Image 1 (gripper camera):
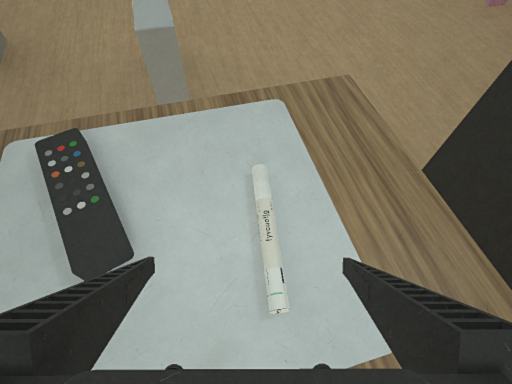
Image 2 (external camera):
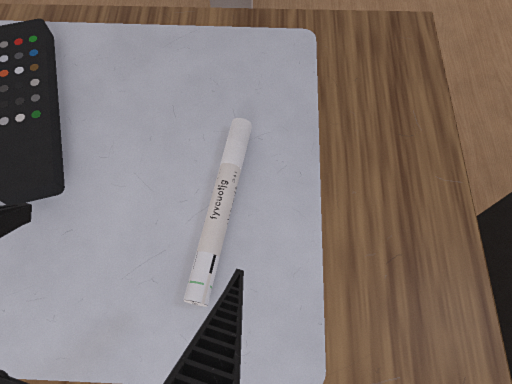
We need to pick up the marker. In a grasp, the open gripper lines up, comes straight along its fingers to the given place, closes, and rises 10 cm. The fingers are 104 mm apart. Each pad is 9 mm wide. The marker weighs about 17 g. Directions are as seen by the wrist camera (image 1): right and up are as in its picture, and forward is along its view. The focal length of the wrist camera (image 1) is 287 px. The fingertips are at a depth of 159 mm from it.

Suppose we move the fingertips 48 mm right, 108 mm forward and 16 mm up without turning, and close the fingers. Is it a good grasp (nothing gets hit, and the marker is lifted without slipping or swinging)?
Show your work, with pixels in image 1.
Open fingertips: (247, 217) and (358, 218)
Their height above the table: 9 mm
Way in: clear.
The fingers overlap it by 13 mm from their tips.
Width at the pads: 16 mm
Once gripped, the pads press on it about 10° from head-on.
Weight: about 17 g
Center of mass: (268, 229)
The pads can hold that.
Answer: Yes.
